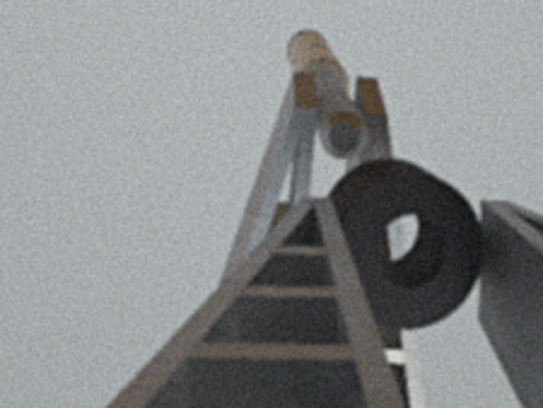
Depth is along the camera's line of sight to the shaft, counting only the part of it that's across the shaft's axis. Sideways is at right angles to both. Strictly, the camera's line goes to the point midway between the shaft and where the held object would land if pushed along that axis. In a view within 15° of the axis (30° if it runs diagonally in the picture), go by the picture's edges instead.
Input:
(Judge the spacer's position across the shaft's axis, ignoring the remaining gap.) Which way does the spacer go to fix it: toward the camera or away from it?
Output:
Toward the camera, 12.3 mm.
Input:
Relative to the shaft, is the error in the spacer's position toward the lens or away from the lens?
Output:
Away from the lens
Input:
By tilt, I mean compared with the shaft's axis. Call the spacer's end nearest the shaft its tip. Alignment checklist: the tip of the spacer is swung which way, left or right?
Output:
left
